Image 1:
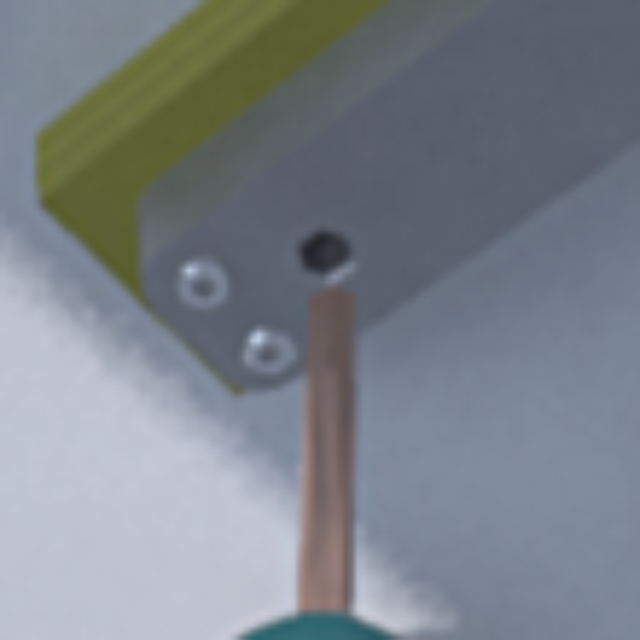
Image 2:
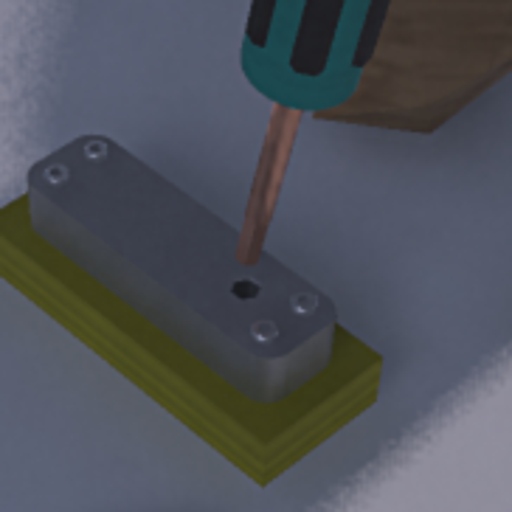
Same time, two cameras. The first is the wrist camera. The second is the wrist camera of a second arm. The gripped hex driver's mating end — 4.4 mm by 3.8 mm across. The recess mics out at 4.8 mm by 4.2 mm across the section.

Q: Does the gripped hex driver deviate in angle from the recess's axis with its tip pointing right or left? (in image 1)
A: Right
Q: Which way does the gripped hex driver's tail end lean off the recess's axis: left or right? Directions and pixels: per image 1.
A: Left
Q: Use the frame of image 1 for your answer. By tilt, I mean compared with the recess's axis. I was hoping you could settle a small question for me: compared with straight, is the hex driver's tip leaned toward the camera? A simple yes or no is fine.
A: Yes
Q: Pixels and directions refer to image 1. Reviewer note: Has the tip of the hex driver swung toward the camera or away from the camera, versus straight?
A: The tip has swung 6° toward the camera.
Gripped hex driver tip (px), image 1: [333, 302]
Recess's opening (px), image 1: [325, 256]
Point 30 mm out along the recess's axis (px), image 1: [364, 483]
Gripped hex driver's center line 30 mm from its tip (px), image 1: [325, 577]
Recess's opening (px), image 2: [245, 287]
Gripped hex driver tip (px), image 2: [247, 257]
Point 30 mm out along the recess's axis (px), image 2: [253, 140]
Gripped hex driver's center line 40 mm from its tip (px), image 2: [299, 68]
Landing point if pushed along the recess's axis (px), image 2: [245, 287]
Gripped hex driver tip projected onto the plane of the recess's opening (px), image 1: [325, 256]
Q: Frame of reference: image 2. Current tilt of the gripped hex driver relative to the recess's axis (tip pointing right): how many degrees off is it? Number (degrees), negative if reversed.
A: -8
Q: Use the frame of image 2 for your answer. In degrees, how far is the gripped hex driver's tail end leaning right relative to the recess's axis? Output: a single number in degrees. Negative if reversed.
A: +8
